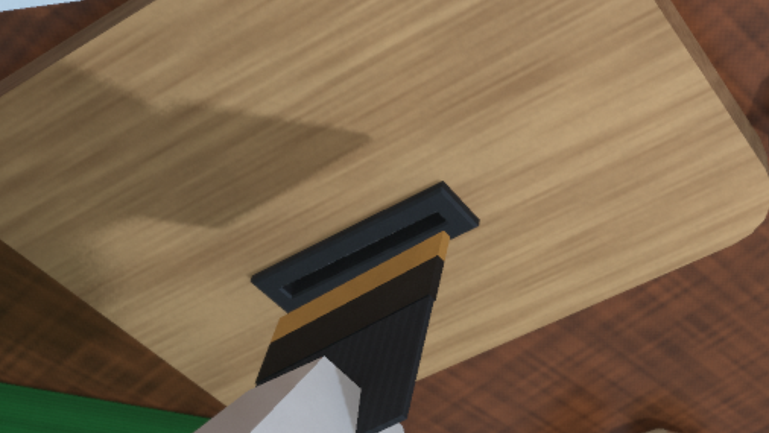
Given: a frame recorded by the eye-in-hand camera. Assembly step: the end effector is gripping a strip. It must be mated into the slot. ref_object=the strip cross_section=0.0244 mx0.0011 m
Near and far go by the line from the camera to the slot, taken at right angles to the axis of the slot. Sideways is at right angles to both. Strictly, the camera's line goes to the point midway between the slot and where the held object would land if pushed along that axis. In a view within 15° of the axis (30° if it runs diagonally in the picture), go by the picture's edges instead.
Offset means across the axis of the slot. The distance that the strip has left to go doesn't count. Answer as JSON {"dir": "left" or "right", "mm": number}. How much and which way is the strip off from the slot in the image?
{"dir": "right", "mm": 1}
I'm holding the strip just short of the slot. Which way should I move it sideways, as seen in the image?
Left.
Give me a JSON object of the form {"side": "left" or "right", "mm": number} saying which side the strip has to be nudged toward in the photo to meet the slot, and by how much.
{"side": "left", "mm": 1}
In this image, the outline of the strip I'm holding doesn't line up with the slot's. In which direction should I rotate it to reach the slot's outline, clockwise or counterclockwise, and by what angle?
Clockwise, 3°.
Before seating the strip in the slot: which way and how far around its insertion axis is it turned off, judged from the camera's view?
counterclockwise 3°
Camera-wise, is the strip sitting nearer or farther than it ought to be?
nearer
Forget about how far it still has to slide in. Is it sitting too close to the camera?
Yes
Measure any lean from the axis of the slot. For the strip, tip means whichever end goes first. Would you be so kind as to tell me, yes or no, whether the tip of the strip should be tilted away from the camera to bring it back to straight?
No
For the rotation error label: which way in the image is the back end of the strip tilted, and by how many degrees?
Left, 2°
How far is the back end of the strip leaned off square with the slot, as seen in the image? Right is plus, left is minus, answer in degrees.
-2°
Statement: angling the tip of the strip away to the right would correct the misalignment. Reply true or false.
false
